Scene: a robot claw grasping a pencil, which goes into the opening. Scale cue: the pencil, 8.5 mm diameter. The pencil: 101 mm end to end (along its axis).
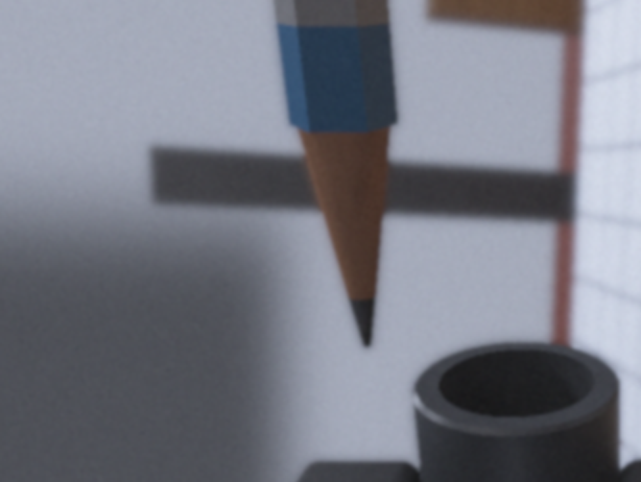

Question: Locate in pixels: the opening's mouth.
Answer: (517, 381)
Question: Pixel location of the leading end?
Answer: (367, 346)
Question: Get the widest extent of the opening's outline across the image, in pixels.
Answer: 156
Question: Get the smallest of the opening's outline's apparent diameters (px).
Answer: 68
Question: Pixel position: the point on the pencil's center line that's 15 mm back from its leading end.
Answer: (349, 171)
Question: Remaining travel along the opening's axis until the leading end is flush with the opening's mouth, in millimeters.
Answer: 2.2 mm
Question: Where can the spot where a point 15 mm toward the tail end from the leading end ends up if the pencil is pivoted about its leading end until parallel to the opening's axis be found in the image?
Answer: (345, 174)
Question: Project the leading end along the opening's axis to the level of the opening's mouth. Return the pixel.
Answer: (370, 369)
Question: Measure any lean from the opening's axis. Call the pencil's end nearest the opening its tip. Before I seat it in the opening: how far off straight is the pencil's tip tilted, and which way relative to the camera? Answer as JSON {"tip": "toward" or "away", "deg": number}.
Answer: {"tip": "toward", "deg": 3}
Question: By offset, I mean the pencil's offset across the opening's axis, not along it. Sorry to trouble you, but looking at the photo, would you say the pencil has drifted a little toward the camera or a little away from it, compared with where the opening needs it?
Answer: away
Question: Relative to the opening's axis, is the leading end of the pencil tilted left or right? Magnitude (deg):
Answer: 1° left
